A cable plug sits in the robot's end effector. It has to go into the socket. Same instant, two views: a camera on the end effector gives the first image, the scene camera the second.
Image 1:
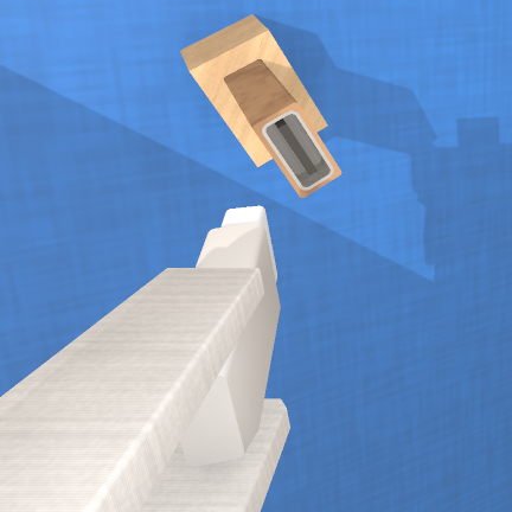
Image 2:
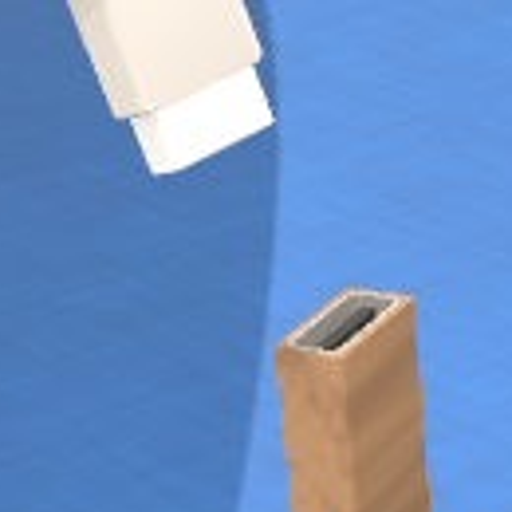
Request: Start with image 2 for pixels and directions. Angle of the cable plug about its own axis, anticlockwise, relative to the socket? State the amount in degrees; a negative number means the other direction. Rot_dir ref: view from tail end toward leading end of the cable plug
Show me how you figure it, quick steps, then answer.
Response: Across its leading end, its midline runs from (163, 174) to (263, 123)
Matched to the socket, that would run from (179, 170) to (247, 127)
So it's rolled about 21° clockwise
Answer: -21
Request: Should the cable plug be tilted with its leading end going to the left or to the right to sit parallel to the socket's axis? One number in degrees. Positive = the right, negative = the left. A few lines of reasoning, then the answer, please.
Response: Leading end at (213, 148)
20 mm back along its center line: (159, 11)
If it were straight, that would be at (197, 9)
The difference has a component of 38.2 px to the left
At about 7.16 px/mm, that's 38.2 / 7.16 = 5.3 mm
Its tail end leans asin(5.3 / 20) = 15° that way, so its leading end points to the right
Answer: -15
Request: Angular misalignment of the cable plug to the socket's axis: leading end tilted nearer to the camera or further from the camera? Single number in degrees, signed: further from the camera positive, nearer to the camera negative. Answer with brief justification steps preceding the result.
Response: If it were straight, the cable plug would be seen about 70° from end-on
It's seen about 82° from end-on
Its tail end leans 82 - 70 = 12° further from the camera, so its leading end points nearer to the camera
Answer: -12
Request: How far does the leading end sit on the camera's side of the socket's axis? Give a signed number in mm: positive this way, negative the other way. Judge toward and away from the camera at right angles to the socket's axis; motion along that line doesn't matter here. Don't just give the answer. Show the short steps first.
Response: Image 2: leading end at (213, 148), socket at (344, 322)
Image 1: leading end at (252, 244), socket at (299, 151)
Let g be the gap along the axis, d the offset away from image 2's camera, and s the offset to the right in image 2
s ≈ -16.1 mm
In image 2 it looks 25.9 mm out along the axis: 0.92 g + 0.4 d + 0.01 s = 25.9
In image 1 it looks 11.2 mm out along the axis: 0.4 g - 0.79 d - 0.47 s = 11.2
Solving: g = 24.9 mm, d = 8.0 mm
Answer: -8.0
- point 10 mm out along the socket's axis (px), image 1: (309, 165)
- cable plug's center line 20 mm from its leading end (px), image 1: (235, 310)
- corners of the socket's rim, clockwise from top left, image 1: (263, 128), (293, 111), (332, 172), (304, 189)
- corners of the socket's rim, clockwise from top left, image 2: (289, 344), (352, 293), (397, 300), (335, 352)
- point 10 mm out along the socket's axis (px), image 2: (338, 257)
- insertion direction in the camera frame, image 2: [0.06, 0.81, 0.59]
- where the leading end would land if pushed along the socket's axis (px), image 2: (233, 310)
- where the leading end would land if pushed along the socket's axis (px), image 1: (233, 198)
